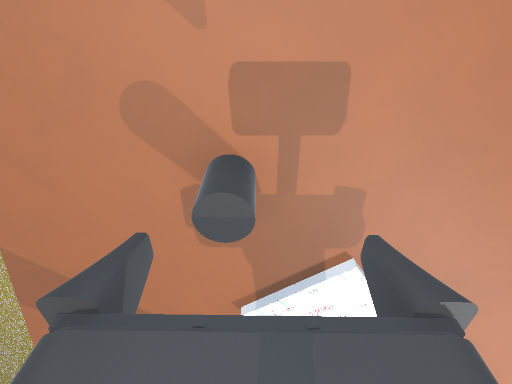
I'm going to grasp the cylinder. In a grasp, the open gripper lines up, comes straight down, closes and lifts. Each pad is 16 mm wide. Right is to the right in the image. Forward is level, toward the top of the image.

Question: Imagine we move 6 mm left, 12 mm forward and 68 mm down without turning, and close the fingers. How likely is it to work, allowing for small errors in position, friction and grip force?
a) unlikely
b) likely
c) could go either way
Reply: a

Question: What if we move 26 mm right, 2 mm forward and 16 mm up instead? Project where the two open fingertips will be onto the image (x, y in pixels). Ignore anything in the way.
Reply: [200, 267] and [439, 269]

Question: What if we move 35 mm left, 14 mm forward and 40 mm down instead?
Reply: [108, 176] and [284, 178]

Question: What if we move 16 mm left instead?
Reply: [118, 244] and [329, 246]

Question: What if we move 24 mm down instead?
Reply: [165, 213] and [348, 215]

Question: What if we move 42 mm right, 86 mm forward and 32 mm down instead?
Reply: [237, 32] and [487, 33]

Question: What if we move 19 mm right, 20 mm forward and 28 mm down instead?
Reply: [198, 179] and [391, 181]
